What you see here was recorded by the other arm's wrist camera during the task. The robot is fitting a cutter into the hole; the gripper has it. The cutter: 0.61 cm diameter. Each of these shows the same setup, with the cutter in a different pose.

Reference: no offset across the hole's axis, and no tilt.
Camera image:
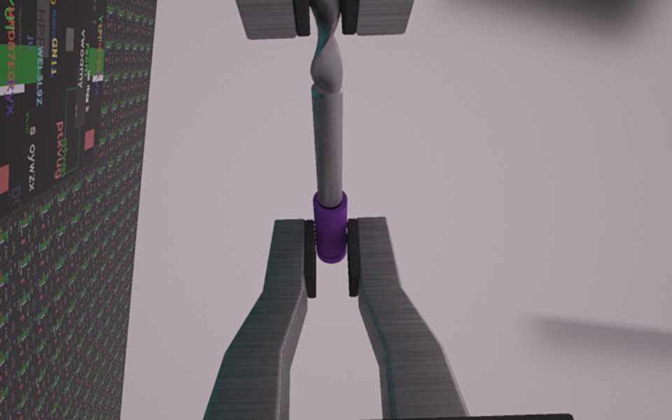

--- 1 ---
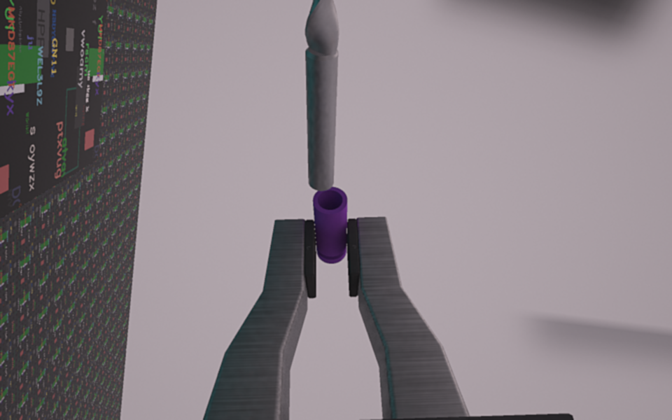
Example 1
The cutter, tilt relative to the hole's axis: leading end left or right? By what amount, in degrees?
Left, 2°

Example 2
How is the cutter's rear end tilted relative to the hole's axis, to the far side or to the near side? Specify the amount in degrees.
Far side, 5°

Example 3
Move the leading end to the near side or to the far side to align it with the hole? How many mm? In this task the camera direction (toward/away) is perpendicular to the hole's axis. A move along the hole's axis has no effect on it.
0 mm

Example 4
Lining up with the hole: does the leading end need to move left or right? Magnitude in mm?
Right, 2 mm

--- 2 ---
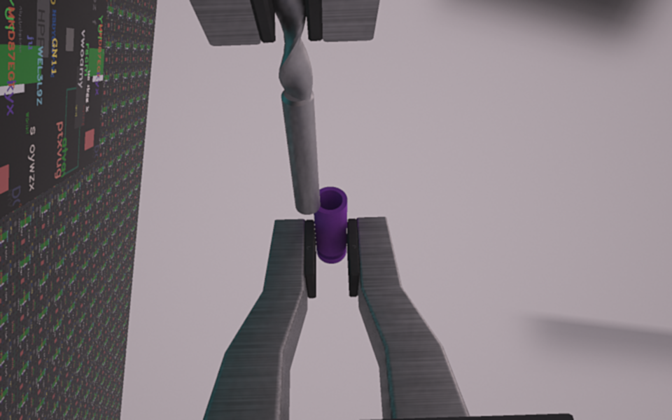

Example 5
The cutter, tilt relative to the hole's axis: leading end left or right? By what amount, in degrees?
0°

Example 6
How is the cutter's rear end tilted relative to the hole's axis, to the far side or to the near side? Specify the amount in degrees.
0°

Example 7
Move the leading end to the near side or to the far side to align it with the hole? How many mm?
Far side, 3 mm

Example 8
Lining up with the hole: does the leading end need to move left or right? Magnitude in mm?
Right, 6 mm
